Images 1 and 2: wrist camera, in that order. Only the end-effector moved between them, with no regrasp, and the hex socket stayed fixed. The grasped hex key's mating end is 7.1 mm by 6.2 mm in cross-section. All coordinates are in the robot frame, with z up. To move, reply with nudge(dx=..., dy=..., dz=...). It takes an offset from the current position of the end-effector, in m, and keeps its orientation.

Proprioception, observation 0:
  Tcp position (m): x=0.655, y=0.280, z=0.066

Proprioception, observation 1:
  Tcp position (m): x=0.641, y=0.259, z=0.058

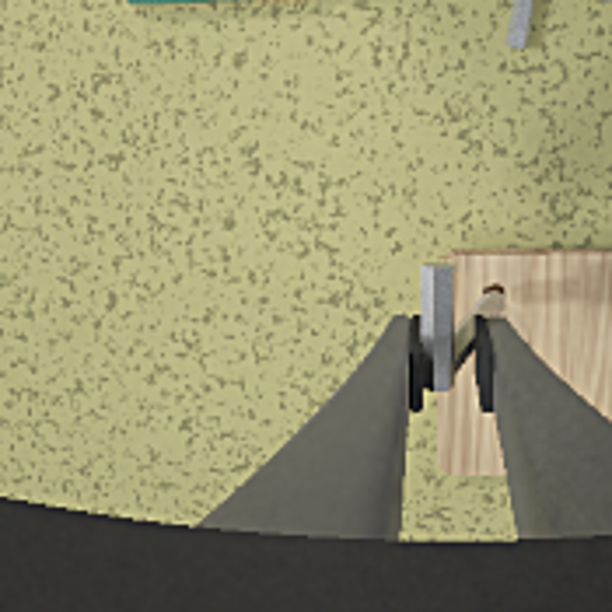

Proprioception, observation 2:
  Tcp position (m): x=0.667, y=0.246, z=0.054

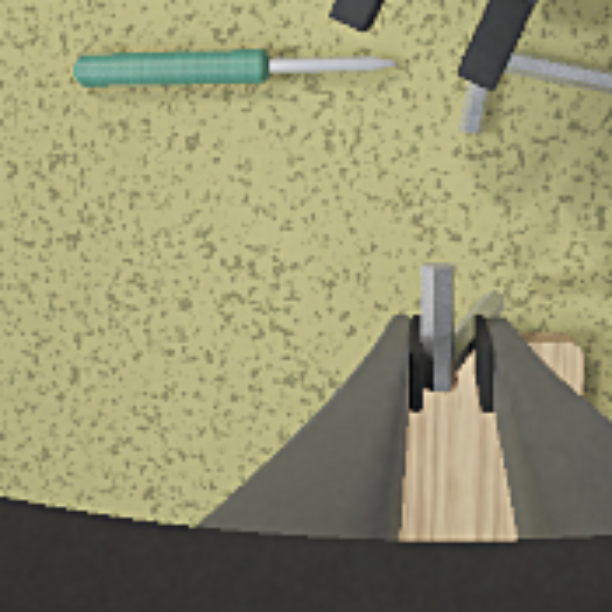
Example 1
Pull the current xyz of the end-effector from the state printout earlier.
x=0.667, y=0.246, z=0.054

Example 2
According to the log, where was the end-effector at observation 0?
x=0.655, y=0.280, z=0.066
